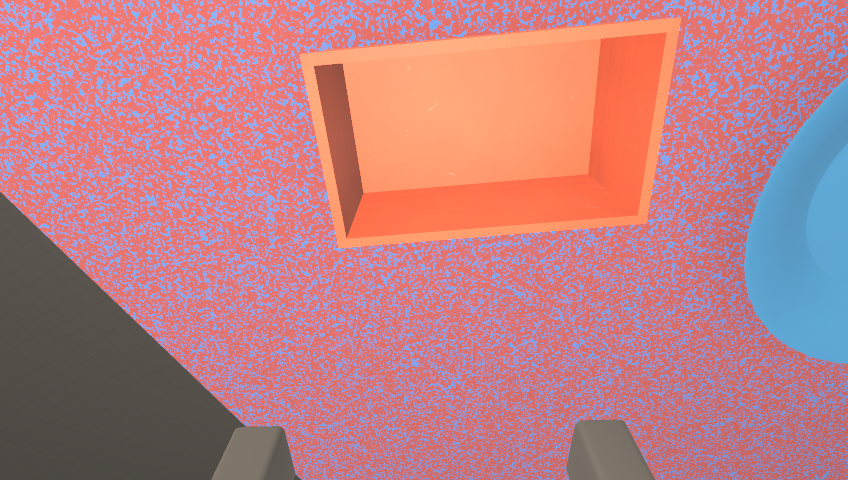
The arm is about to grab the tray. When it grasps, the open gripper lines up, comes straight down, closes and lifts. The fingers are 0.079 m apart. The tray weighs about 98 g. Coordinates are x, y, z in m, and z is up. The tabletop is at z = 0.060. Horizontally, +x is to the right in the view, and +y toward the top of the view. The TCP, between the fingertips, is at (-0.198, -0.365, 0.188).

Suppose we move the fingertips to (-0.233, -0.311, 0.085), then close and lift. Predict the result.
It's held firmly, and lifts cleanly.

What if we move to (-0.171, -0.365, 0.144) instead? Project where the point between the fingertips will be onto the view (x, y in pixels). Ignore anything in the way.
(499, 342)
